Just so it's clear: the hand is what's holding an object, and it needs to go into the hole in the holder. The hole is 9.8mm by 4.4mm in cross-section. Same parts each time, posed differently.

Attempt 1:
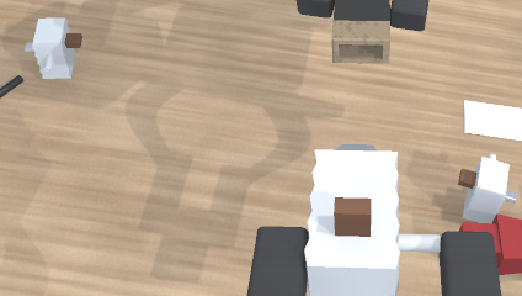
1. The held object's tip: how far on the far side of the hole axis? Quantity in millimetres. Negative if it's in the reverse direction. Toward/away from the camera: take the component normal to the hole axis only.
0

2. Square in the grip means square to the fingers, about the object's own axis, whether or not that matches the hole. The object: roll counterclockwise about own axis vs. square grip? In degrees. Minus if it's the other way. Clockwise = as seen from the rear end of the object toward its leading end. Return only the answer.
0

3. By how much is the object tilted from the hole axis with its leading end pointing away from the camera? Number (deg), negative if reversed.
0

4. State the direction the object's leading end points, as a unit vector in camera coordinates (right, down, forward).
[0.04, -0.61, 0.79]

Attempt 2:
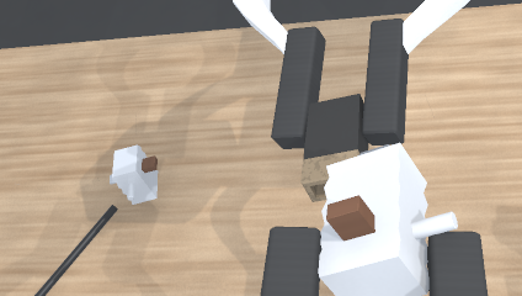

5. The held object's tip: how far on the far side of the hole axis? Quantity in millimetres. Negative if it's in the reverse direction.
-21

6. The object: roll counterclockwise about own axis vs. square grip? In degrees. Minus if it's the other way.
27

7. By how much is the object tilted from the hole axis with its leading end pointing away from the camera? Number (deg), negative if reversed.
3

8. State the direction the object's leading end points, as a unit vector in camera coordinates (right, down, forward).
[0.06, -0.58, 0.82]

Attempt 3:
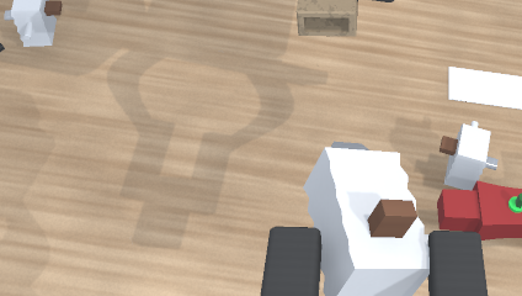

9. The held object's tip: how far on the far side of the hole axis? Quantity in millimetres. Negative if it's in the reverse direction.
4

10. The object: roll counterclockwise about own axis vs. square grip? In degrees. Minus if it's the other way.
-23

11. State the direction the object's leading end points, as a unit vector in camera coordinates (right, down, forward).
[-0.21, -0.65, 0.74]

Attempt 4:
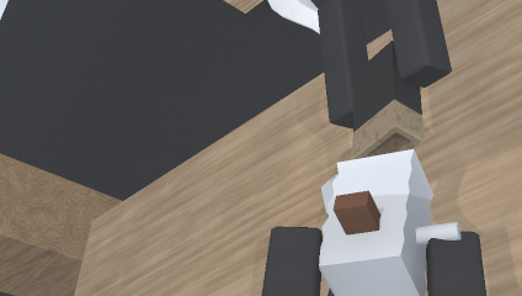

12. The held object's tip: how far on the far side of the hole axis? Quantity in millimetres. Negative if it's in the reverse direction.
0

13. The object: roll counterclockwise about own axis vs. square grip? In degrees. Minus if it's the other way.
20

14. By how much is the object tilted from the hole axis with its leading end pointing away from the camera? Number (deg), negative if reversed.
8

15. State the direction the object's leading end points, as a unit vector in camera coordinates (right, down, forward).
[0.15, -0.52, 0.84]

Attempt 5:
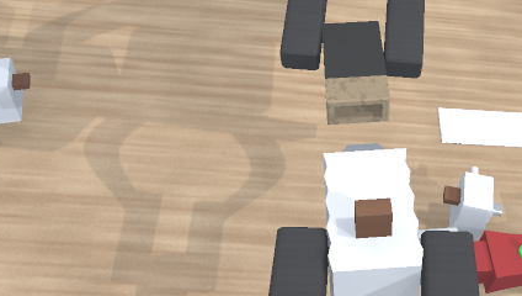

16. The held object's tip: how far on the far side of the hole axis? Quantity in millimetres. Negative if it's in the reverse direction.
-2

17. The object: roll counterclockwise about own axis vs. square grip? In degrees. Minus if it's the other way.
0

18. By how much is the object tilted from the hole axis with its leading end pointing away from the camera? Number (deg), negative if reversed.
1

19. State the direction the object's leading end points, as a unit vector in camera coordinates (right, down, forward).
[-0.06, -0.62, 0.78]

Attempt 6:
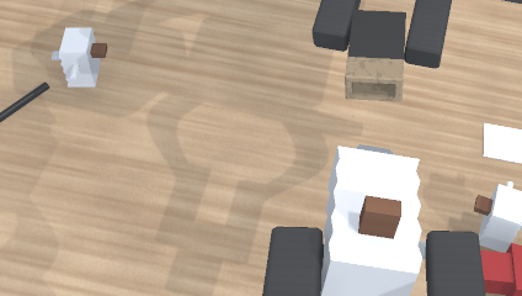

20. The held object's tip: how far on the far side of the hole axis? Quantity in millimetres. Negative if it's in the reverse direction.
-6

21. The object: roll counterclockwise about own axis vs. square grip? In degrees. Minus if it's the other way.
-11

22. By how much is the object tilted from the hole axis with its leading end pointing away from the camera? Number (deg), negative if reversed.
2

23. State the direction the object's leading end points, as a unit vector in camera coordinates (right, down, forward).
[0.06, -0.59, 0.80]
